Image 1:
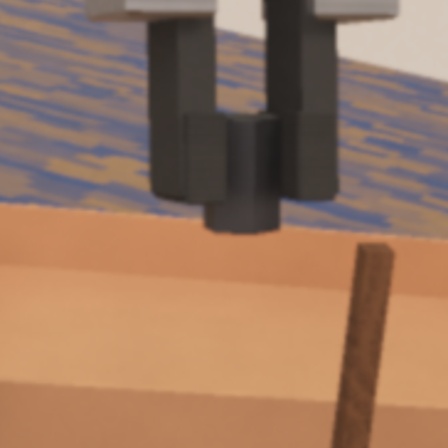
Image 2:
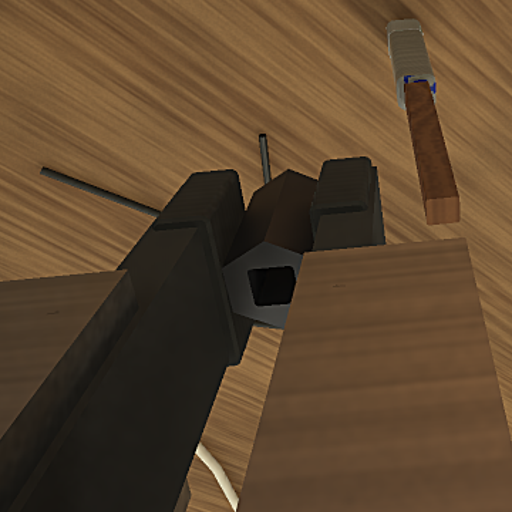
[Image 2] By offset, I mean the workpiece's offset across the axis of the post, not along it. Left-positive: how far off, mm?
27 mm
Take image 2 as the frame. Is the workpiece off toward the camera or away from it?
toward
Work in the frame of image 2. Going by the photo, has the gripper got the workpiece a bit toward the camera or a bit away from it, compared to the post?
A bit toward the camera, 5 mm.
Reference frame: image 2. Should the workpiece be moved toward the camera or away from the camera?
away from the camera
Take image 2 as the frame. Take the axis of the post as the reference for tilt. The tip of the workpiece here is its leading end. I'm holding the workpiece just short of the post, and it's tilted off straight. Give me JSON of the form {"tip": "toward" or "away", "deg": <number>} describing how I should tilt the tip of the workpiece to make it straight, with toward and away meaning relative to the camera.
{"tip": "toward", "deg": 9}
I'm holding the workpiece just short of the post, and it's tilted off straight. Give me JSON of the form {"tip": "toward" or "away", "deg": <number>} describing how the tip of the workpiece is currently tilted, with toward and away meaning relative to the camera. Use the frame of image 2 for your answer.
{"tip": "away", "deg": 9}
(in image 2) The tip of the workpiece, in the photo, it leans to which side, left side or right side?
right
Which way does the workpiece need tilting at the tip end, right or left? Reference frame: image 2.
Left
